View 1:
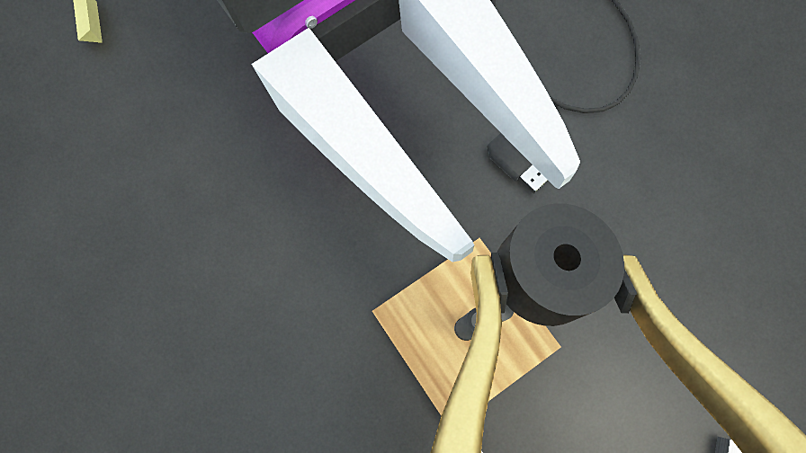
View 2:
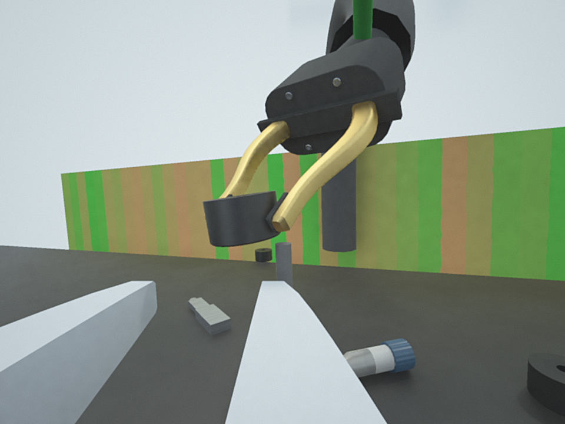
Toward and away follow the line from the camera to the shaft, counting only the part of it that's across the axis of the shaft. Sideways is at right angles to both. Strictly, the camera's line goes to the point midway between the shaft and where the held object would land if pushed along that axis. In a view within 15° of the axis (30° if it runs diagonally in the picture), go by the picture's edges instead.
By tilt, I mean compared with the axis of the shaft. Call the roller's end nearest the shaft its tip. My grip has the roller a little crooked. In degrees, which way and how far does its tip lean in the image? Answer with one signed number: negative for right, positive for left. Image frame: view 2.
-6°
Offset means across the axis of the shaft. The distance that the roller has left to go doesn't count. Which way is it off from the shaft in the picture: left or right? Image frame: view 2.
Left
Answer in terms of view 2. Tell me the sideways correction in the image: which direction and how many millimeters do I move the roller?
Right, 16.3 mm
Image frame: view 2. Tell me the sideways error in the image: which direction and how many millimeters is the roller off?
Left, 16.3 mm
